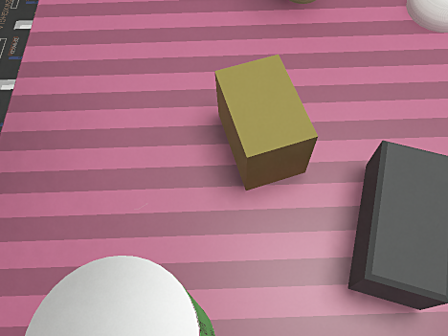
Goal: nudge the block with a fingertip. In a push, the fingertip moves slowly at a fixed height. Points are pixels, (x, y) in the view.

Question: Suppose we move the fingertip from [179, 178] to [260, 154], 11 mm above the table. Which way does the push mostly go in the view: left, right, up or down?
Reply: right

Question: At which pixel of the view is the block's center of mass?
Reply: [261, 123]

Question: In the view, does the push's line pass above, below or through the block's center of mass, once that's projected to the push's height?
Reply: Below it

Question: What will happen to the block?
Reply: It slides, and turns counterclockwise by about 30° (seen from above).
